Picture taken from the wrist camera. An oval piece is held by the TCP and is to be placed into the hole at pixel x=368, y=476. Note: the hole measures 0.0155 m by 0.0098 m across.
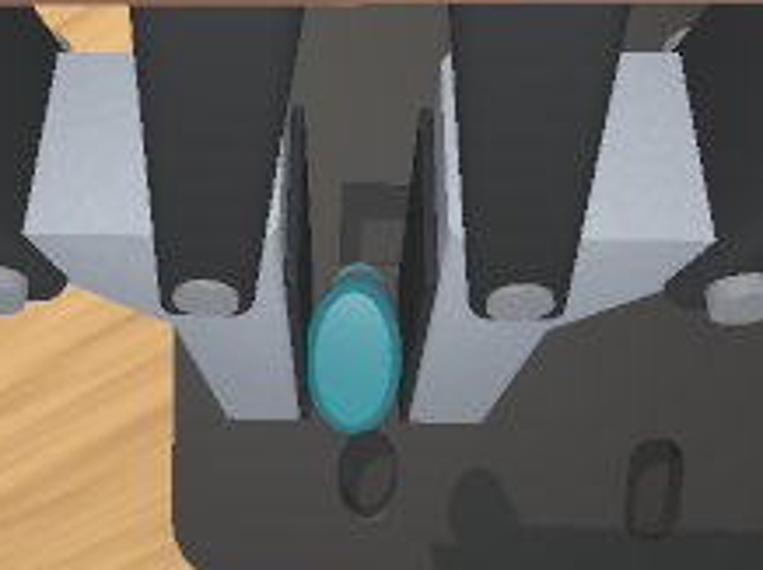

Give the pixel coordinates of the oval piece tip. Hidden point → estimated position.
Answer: [358, 321]

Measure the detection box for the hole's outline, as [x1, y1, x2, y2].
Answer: [340, 433, 396, 518]

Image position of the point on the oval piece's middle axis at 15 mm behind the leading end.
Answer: [356, 339]

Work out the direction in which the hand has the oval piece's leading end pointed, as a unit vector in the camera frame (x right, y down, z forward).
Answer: [0.08, -0.17, 0.98]

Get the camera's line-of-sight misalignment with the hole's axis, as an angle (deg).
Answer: 17°

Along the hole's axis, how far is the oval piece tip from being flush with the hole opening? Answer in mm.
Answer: 35 mm

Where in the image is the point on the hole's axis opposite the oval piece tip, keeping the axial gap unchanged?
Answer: [375, 555]

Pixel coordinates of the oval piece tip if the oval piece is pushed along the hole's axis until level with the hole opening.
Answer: [355, 296]

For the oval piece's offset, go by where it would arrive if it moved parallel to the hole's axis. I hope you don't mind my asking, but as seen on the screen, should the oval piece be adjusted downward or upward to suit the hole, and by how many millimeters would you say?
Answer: Downward, 31 mm

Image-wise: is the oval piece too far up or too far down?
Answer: Too far up

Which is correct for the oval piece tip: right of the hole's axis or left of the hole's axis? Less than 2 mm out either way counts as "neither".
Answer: Left

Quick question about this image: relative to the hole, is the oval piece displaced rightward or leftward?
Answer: It's displaced leftward.
